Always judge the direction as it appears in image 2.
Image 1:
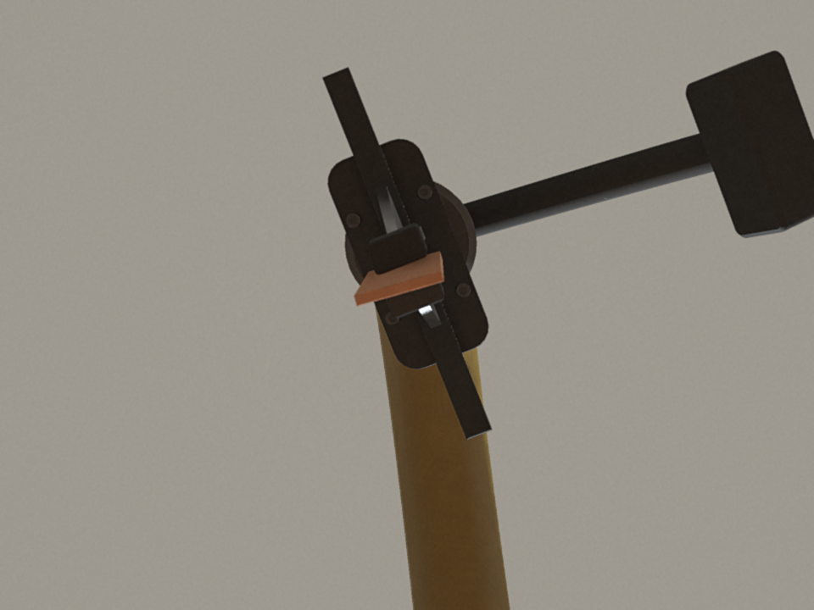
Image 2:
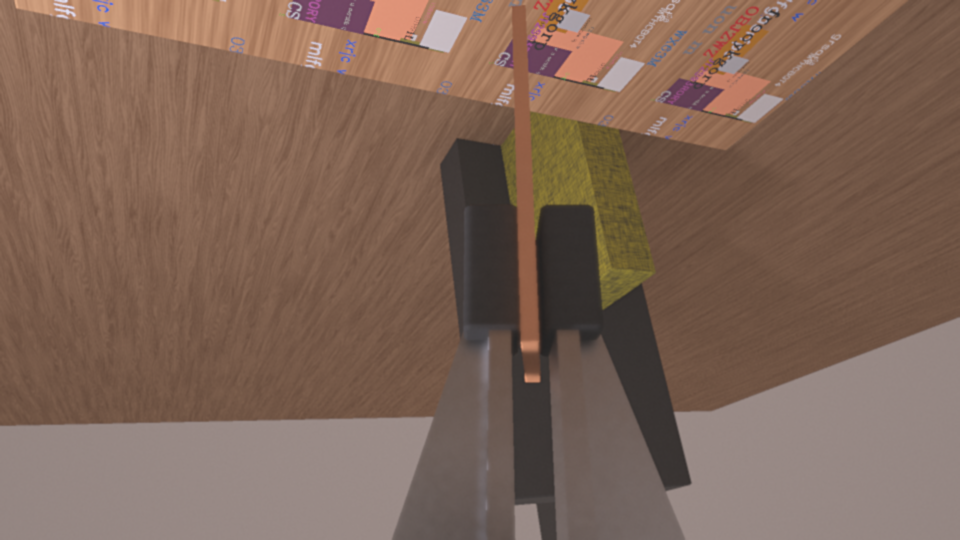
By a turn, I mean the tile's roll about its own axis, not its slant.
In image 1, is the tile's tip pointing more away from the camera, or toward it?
toward
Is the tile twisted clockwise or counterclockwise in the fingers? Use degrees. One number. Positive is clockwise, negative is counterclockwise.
-5.4
